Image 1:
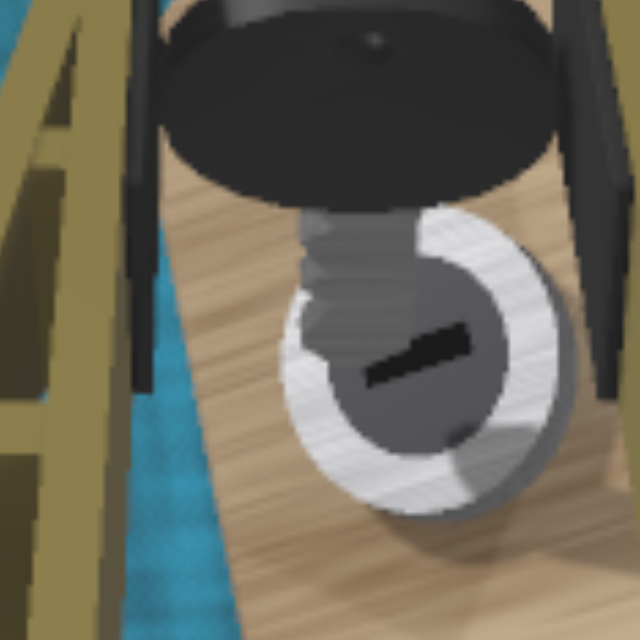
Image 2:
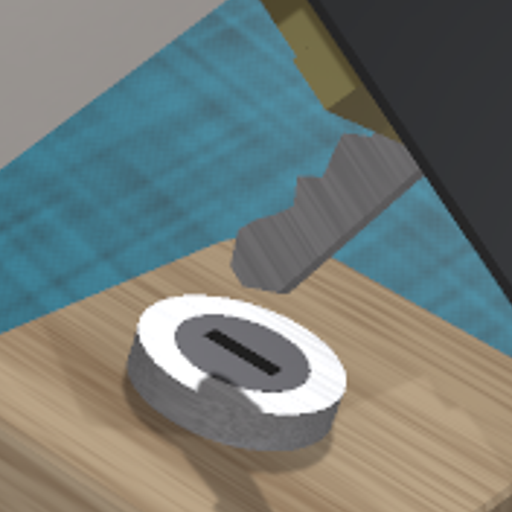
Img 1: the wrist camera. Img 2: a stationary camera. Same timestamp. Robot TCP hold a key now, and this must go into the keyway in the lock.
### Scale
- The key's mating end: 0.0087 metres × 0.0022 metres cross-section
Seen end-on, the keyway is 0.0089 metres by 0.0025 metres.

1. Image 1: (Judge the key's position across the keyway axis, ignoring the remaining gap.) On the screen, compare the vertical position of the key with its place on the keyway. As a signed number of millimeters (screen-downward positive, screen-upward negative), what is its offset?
+2.1 mm

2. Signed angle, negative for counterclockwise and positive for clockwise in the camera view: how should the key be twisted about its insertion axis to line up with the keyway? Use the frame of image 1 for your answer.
-10°

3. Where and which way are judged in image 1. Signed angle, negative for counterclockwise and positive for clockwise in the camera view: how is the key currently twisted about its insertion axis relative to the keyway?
10°

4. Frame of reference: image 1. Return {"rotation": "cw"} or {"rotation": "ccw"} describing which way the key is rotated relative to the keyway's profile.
{"rotation": "cw"}

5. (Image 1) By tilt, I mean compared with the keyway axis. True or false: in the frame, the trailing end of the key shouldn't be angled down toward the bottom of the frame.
False

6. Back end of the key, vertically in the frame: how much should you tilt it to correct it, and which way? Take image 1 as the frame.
23°, down

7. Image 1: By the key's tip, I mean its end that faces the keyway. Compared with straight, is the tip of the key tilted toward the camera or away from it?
The tip is tilted 14° away from the camera.

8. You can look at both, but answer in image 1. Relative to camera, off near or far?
Far

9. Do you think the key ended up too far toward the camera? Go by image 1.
No

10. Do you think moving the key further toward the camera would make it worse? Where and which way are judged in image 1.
No
